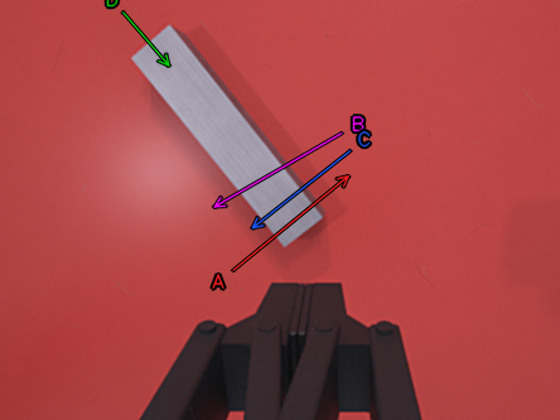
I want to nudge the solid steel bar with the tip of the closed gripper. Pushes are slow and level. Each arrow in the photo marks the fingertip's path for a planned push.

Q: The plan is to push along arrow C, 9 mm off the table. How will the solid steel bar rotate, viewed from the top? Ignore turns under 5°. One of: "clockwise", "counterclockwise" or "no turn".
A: clockwise

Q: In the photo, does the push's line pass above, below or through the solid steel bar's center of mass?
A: Below it

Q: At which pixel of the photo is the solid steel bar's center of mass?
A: [234, 139]
